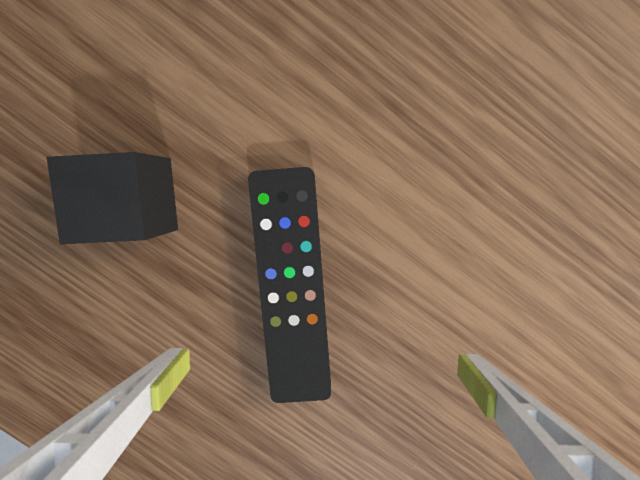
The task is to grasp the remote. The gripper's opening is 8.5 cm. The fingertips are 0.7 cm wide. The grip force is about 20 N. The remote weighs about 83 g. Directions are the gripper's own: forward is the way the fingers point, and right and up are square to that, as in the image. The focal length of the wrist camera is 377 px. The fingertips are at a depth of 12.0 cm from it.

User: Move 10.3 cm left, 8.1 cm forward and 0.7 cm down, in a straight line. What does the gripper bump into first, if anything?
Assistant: Nothing

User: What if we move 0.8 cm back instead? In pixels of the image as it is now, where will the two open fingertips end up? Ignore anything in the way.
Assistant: (180, 370) and (466, 377)

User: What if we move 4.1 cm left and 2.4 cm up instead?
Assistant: (57, 284) and (330, 289)

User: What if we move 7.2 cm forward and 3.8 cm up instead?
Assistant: (239, 220) and (412, 223)

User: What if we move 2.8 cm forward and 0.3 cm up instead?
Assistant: (215, 319) and (432, 323)

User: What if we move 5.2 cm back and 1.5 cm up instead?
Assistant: (82, 415) and (565, 426)

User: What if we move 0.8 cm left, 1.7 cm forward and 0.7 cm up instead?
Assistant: (183, 319) and (420, 324)
